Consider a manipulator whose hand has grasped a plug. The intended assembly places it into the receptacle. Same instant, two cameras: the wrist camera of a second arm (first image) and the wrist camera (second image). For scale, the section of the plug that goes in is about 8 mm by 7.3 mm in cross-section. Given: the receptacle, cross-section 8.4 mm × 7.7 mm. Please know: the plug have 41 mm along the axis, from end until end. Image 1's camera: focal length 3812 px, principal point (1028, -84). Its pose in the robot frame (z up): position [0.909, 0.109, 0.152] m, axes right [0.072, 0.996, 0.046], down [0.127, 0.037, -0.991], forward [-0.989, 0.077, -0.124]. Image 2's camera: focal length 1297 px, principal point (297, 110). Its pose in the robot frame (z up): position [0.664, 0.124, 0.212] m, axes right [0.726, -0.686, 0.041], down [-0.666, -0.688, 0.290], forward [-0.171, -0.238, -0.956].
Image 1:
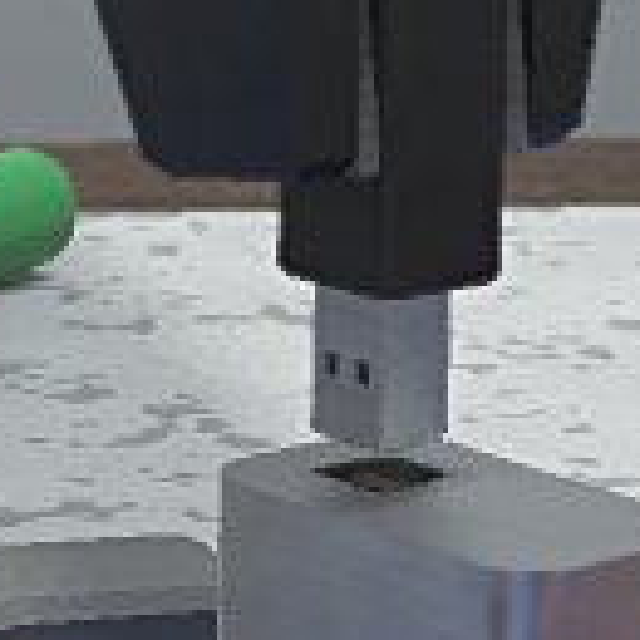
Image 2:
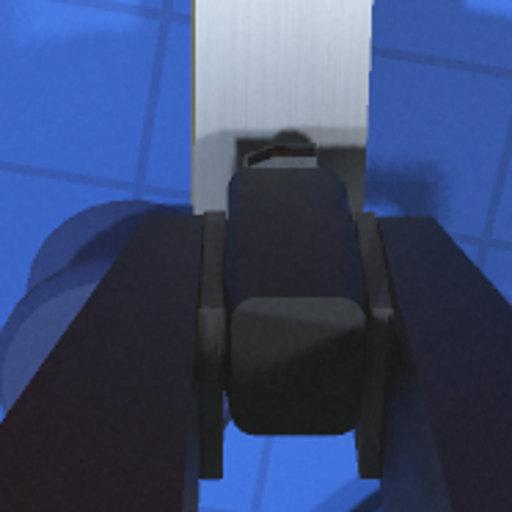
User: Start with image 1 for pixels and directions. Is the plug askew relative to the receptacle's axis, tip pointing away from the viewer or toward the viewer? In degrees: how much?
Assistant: 0°
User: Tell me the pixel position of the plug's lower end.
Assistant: (384, 435)
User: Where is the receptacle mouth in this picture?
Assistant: (383, 474)
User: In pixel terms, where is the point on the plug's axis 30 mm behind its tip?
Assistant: (394, 35)
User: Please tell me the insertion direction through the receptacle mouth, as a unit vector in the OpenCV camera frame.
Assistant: [-0.05, 0.99, 0.12]
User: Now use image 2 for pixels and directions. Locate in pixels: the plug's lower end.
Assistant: (281, 189)
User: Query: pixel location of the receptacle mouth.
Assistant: (280, 181)
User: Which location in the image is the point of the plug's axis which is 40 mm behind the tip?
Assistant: (296, 360)
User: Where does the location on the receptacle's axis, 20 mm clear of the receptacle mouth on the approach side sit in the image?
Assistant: (286, 250)
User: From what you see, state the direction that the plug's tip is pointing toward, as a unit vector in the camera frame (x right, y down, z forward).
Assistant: [-0.04, -0.29, 0.96]
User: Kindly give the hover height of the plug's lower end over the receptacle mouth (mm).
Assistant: 2.9 mm
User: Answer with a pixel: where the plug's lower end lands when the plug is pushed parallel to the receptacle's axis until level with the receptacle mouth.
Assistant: (281, 181)
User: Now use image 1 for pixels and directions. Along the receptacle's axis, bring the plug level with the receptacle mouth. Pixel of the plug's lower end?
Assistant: (383, 474)
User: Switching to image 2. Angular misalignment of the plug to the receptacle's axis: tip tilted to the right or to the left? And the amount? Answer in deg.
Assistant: 0°
